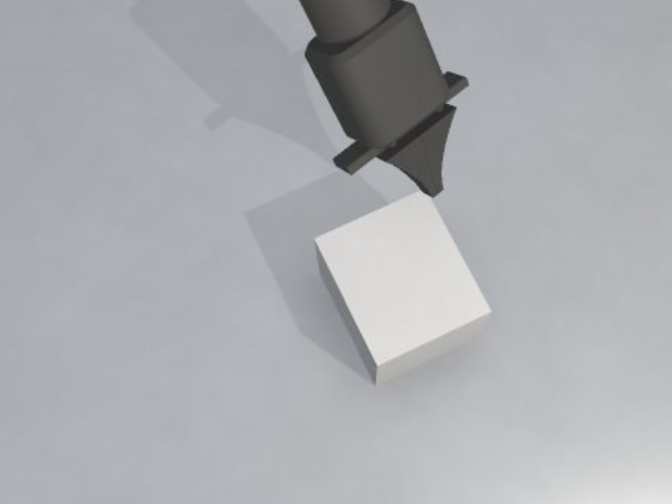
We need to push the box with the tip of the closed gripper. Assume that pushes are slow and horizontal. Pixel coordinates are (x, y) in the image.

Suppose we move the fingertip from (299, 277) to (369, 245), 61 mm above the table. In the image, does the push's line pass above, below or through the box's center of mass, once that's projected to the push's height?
Above it

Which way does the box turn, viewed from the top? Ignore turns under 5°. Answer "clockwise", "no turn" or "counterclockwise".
clockwise
